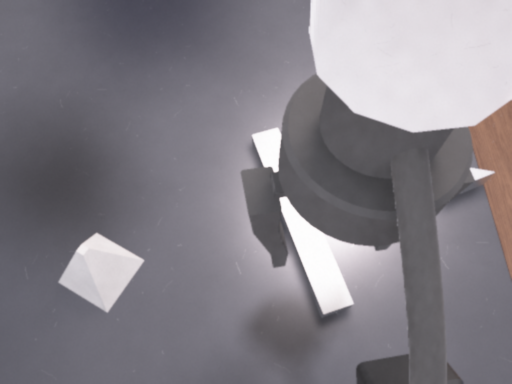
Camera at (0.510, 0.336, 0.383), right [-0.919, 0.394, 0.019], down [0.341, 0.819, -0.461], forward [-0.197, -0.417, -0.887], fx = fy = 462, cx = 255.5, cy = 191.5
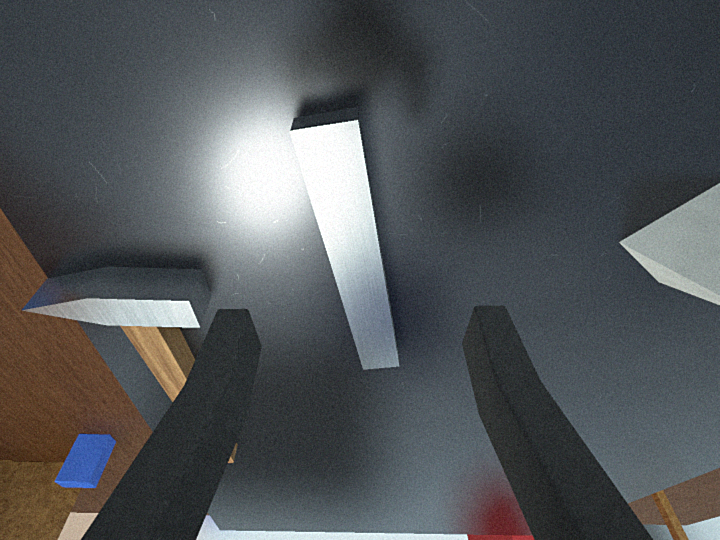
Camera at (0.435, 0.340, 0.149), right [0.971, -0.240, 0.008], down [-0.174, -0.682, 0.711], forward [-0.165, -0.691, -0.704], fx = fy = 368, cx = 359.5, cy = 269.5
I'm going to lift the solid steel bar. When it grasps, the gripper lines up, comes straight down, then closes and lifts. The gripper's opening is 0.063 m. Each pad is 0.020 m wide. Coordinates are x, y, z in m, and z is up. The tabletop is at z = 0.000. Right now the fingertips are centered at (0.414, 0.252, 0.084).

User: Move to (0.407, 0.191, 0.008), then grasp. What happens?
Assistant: It's held firmly, and lifts cleanly.

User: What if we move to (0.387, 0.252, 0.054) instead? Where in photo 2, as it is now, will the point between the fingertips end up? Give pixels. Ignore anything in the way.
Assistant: (288, 271)

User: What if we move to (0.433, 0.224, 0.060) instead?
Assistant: (424, 312)
